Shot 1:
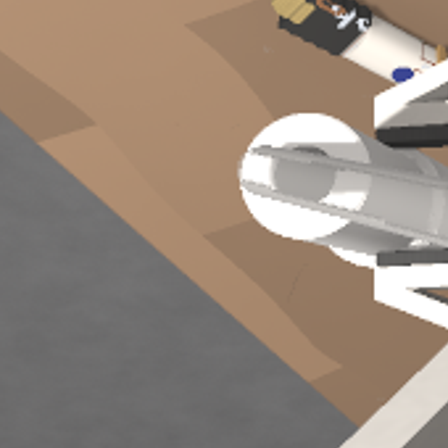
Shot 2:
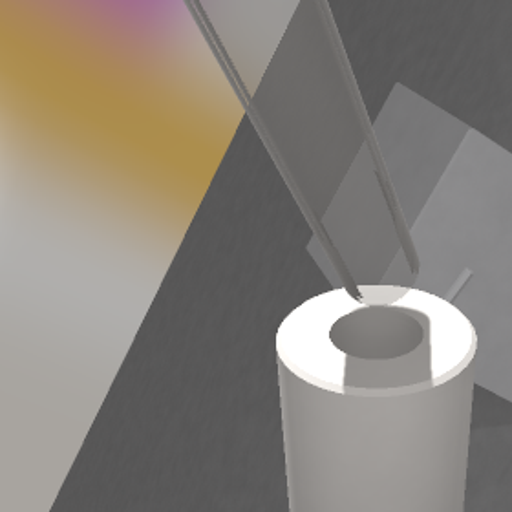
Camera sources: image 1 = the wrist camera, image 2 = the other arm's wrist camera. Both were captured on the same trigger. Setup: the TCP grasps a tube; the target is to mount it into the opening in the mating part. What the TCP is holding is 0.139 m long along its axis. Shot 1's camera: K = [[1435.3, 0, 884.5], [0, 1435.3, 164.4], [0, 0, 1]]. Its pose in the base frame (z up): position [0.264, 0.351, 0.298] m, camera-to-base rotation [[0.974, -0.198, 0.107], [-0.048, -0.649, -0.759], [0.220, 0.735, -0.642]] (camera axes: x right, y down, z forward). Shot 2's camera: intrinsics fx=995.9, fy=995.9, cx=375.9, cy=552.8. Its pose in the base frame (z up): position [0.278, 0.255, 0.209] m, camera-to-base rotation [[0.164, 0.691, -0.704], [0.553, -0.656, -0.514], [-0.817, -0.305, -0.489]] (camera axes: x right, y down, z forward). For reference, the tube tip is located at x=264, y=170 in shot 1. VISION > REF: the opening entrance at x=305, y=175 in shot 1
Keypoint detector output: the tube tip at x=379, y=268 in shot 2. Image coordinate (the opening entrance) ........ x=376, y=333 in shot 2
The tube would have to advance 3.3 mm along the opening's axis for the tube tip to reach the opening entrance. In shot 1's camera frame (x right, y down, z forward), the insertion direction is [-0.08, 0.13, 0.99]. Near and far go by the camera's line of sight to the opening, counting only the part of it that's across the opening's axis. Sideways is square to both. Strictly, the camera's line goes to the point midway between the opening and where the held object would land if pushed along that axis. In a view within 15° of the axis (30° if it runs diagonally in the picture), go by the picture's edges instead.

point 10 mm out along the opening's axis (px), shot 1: x=276, y=164
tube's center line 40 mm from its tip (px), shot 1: x=412, y=204
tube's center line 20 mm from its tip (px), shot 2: x=306, y=108
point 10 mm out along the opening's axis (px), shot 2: x=376, y=200
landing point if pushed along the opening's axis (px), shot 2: x=379, y=308
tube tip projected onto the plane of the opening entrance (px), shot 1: x=274, y=174
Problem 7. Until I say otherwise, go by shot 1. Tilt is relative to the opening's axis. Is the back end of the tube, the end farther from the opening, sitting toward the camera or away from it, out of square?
Toward the camera
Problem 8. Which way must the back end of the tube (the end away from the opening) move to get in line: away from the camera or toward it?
Away from the camera
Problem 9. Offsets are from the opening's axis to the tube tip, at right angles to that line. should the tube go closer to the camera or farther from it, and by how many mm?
closer to the camera, 3.2 mm
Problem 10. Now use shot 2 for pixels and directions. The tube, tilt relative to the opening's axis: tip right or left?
right
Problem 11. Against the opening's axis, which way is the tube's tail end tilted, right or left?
left
